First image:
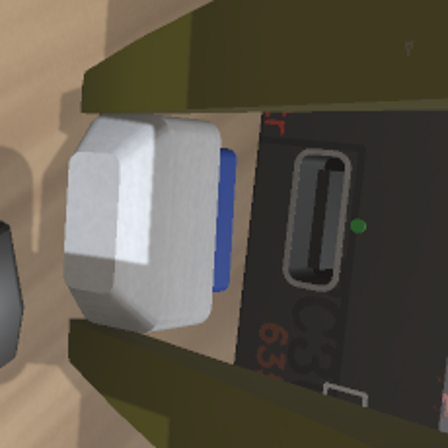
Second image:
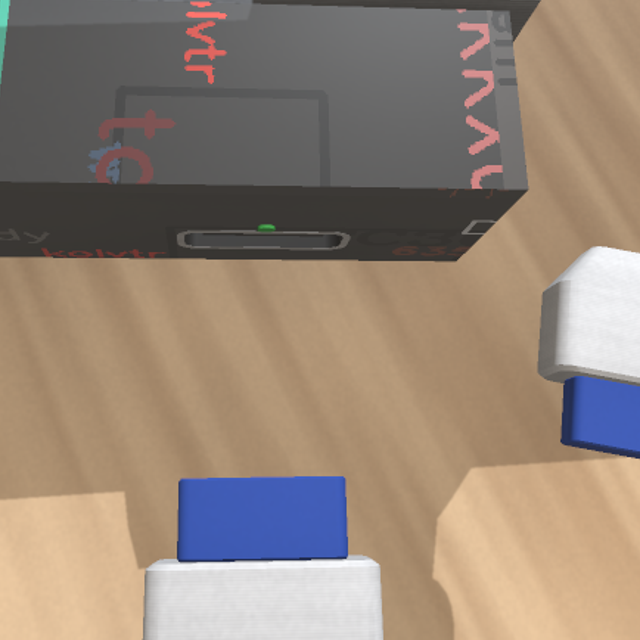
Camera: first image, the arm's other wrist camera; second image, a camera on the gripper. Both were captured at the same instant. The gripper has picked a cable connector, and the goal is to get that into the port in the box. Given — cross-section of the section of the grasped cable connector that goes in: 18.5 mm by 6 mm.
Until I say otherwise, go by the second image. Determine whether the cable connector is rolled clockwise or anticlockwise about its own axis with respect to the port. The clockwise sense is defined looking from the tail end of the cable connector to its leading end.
anticlockwise
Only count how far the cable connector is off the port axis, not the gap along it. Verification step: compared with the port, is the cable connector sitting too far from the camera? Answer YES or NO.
YES
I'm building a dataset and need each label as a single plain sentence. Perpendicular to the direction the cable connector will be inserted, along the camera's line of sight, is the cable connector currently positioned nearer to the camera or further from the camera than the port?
It is positioned further from the camera.
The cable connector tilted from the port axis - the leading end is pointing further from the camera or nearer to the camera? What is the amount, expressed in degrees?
nearer, 0.4 deg
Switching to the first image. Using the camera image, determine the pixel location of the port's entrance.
[316, 219]
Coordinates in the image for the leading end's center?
[212, 218]
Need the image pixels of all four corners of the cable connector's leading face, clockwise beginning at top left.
[195, 147], [238, 148], [229, 292], [187, 286]
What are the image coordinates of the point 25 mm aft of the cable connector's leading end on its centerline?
[96, 221]
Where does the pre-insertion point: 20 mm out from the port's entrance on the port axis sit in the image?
[250, 220]
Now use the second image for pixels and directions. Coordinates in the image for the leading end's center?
[262, 477]
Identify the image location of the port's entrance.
[263, 240]
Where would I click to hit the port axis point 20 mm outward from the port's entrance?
[263, 411]
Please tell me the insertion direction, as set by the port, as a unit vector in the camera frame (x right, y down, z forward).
[-0.01, -0.92, 0.38]
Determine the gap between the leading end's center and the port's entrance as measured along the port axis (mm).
27.0 mm
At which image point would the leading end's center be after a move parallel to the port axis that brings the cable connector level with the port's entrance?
[262, 243]
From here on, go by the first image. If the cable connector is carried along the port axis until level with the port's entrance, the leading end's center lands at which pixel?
[305, 217]
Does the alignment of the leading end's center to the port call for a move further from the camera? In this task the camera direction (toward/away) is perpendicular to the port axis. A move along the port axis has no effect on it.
no
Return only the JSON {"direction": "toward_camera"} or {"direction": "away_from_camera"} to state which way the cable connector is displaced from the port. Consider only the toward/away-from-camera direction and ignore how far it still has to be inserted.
{"direction": "away_from_camera"}
